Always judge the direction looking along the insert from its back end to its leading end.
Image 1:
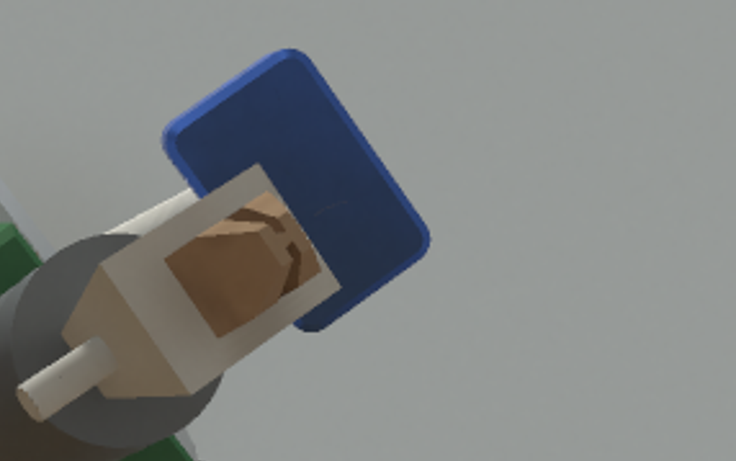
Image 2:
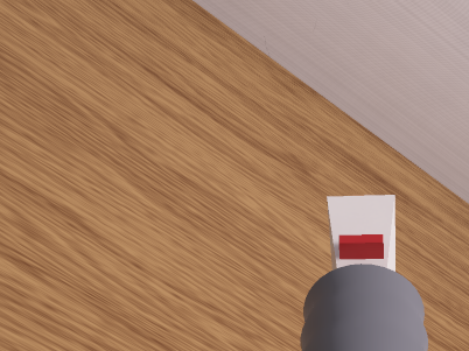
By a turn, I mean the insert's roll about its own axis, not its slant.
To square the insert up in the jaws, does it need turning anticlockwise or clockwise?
clockwise
